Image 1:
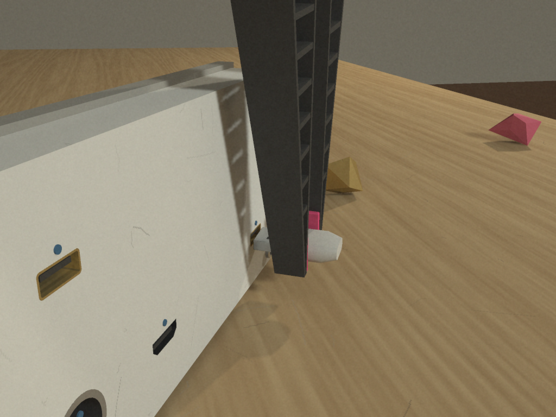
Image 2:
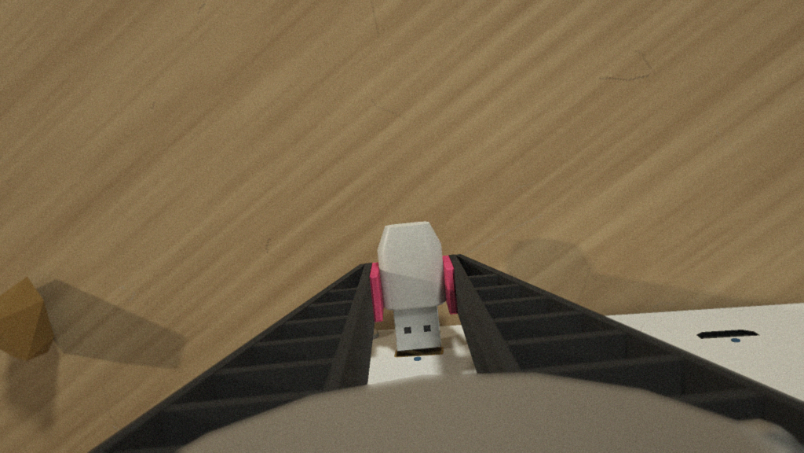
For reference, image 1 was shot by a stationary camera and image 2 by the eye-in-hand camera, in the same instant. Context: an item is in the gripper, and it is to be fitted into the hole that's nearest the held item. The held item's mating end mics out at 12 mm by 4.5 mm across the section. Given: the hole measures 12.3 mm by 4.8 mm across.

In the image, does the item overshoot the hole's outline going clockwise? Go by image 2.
No.
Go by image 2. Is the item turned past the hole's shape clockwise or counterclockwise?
counterclockwise
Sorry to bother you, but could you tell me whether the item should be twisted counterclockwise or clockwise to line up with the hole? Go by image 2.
Clockwise
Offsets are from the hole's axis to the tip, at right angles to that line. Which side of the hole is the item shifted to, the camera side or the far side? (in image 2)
The far side, 1.3 mm.
